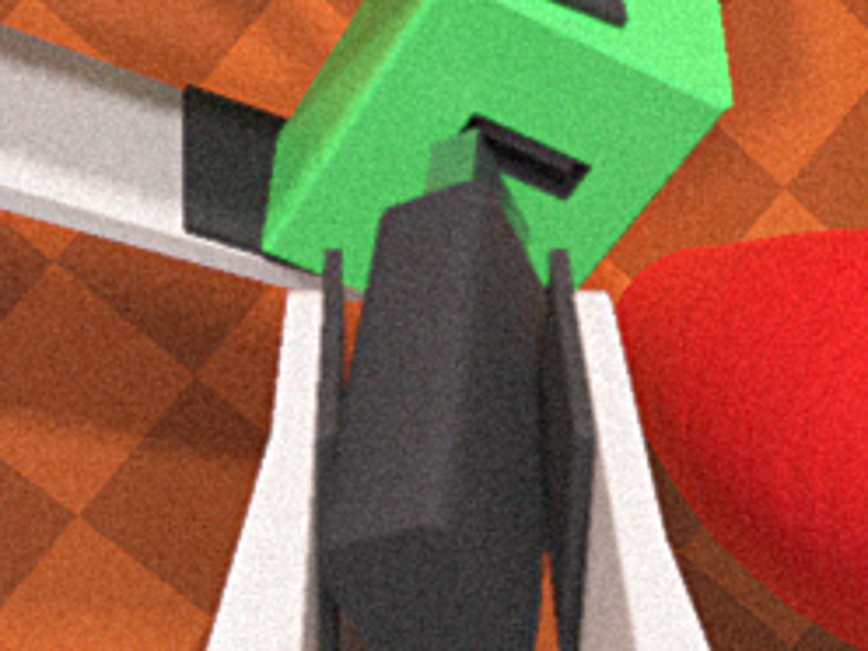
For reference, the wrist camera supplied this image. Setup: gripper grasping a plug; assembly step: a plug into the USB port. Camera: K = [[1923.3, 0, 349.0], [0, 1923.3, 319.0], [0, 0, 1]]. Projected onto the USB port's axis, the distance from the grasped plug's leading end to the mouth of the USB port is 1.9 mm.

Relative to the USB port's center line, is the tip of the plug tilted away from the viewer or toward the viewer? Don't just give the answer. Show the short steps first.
If it were straight, the plug would be seen about 39° from end-on
It's seen about 35° from end-on
Its rear end leans 39 - 35 = 4° toward the viewer, so its tip points away from the viewer
Answer: away
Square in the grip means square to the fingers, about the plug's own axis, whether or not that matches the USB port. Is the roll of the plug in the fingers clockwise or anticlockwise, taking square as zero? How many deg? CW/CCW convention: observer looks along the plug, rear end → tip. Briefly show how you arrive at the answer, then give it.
Across its tip, its midline runs from (458, 195) to (504, 179)
Square in the fingers, that would run from (456, 185) to (507, 189)
So it's rolled about 26° anticlockwise
Answer: anticlockwise, 26°
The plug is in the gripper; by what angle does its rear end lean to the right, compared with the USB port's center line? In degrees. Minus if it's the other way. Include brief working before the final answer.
Tip at (481, 187)
50 mm back along its center line: (428, 599)
If it were straight, that would be at (473, 636)
The difference has a component of 44.8 px to the left
At about 14.4 px/mm, that's 44.8 / 14.4 = 3.1 mm
Its rear end leans asin(3.1 / 50) = 4° that way, so its tip points to the right
Answer: -4
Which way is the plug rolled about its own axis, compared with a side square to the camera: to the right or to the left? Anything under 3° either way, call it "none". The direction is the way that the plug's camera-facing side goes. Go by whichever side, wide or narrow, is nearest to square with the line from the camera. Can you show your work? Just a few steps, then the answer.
Across its tip, its midline runs from (458, 195) to (504, 179)
Square to the camera, that would run from (456, 184) to (506, 190)
So it's rolled about 30° to the left
Answer: left
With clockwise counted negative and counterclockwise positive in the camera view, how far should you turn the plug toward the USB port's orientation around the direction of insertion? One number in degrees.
+36°
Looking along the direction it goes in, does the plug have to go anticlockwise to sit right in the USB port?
Yes
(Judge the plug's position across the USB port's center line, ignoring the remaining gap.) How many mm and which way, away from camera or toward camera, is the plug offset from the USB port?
1.9 mm away from the camera.
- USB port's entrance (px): (520, 157)
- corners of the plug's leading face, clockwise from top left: (430, 142), (477, 126), (531, 230), (486, 245)
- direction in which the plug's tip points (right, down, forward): [0.13, -0.62, 0.77]
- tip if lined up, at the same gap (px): (520, 171)
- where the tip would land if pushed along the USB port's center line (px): (482, 174)
